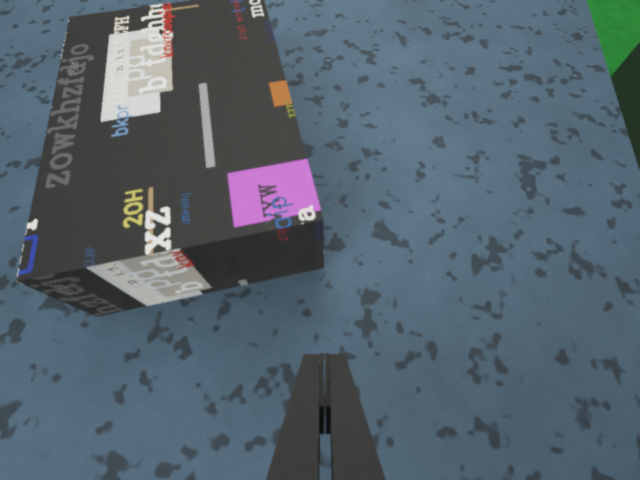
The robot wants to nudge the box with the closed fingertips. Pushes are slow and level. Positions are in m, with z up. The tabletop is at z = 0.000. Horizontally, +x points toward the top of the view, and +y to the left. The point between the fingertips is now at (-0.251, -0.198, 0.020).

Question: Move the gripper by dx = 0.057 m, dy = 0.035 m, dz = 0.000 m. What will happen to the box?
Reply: It slides along with almost no turn.
